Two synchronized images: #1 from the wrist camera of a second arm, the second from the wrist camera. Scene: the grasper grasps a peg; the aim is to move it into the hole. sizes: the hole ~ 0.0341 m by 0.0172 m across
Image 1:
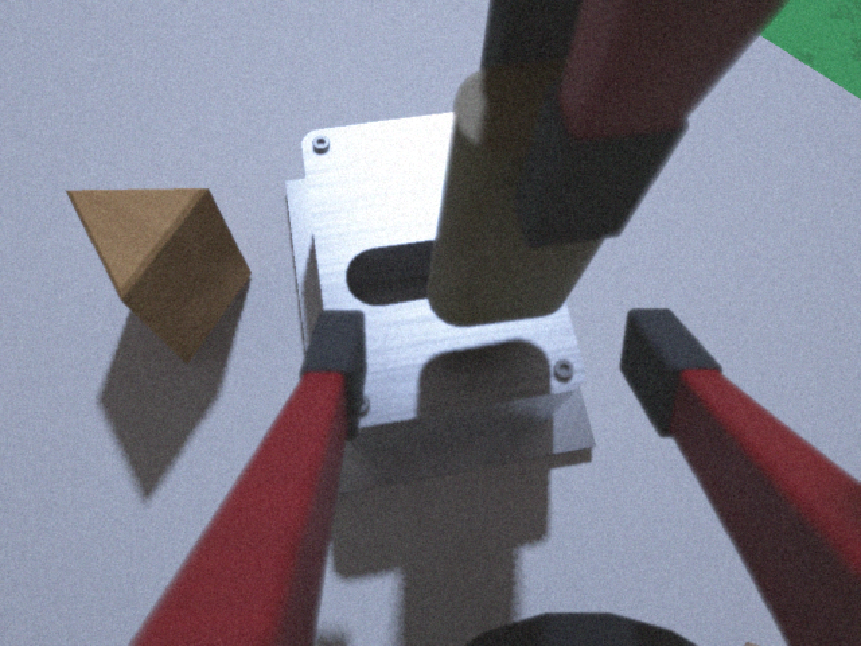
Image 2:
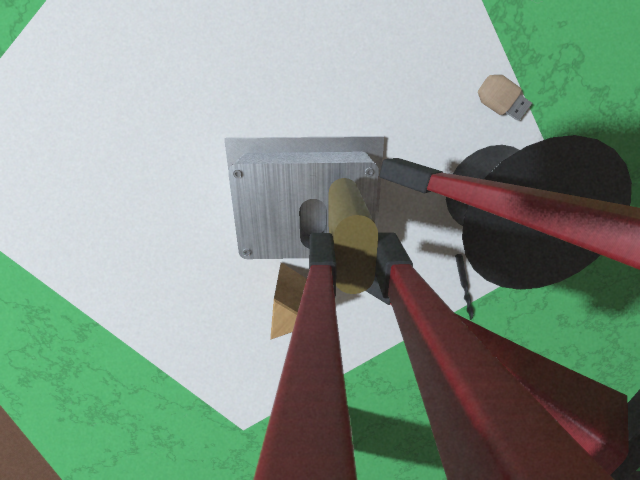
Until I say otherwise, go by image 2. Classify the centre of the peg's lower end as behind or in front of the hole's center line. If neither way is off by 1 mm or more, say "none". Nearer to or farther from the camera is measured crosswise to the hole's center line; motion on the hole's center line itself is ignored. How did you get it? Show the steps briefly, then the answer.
Image 2: tip at (343, 207), hole at (313, 224)
Image 1: tip at (498, 290), hole at (410, 271)
Let g be the gap along the axis, d the offset away from image 2's camera, and s the offset to the right in image 2
s ≈ 18.4 mm
In image 2 it looks -9.5 mm out along the axis: 0.38 g + 0.92 d - 0.11 s = -9.5
In image 1 it looks -3.9 mm out along the axis: 0.44 g - 0.26 d - 0.86 s = -3.9
Solving: g = 17.9 mm, d = -15.5 mm
Answer: In front
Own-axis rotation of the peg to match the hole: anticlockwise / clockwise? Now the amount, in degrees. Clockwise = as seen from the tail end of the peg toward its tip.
1° anticlockwise
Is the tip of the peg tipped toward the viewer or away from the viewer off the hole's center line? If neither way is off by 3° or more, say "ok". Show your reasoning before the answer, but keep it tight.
If it were straight, the peg would be seen about 20° from end-on
It's seen about 18° from end-on
Its tail end leans 20 - 18 = 2° toward the viewer, so its tip points away from the viewer
Answer: ok
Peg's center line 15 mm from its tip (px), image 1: (510, 259)
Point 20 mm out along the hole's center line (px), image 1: (411, 233)
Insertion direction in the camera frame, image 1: [-0.04, 0.37, 0.93]
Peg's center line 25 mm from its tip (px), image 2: (346, 223)
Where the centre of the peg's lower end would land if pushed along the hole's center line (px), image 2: (340, 197)
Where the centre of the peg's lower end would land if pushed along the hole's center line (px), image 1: (488, 319)
